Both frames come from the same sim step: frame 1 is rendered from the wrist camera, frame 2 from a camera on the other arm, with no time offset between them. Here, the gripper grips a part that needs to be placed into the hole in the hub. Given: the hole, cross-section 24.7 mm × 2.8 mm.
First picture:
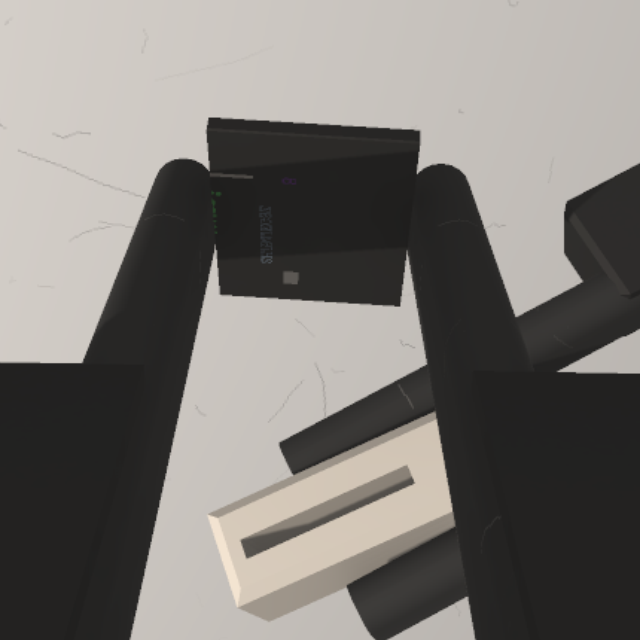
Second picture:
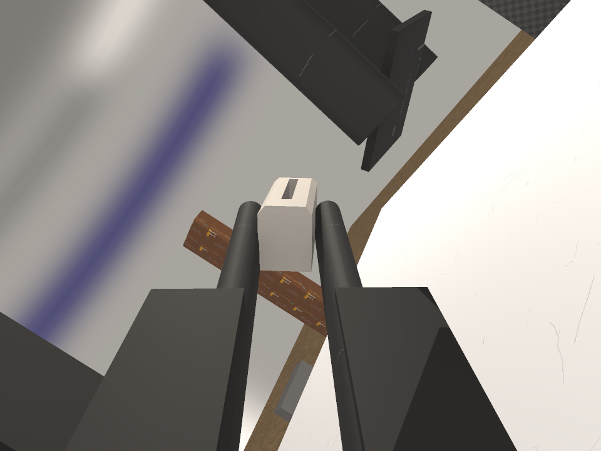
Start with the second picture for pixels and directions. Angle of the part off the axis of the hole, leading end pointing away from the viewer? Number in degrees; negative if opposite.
18.8

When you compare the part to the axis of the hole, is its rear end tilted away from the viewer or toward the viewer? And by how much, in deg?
toward, 18.8°

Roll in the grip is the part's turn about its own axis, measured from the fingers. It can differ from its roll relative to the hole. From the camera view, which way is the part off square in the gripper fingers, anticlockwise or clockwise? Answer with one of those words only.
clockwise

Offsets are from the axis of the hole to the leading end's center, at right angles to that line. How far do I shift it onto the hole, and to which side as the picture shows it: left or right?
24 mm to the left

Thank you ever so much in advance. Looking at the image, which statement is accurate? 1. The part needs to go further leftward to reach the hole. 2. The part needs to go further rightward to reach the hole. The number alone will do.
1

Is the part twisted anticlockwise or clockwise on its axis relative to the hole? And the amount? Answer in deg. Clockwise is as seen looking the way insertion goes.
clockwise, 23.0°

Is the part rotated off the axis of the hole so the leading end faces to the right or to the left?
left

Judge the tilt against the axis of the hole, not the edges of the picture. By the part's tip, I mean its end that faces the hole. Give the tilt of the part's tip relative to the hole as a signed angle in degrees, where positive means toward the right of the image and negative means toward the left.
-7.1°

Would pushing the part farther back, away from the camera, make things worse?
No

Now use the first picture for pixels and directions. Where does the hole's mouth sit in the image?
(326, 511)

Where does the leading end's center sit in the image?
(310, 295)

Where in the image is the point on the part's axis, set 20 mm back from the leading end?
(312, 198)

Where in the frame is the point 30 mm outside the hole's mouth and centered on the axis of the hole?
(261, 455)

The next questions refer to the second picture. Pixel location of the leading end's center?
(382, 151)

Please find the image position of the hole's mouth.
(290, 188)

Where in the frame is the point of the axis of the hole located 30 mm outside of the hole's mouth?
(290, 77)

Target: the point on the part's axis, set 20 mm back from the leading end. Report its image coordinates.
(400, 74)

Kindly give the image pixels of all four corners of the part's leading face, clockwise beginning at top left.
(393, 133), (401, 136), (368, 172), (360, 169)

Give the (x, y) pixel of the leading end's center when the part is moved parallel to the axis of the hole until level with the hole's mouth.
(379, 199)

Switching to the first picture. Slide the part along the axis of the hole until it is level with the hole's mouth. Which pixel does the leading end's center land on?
(332, 327)
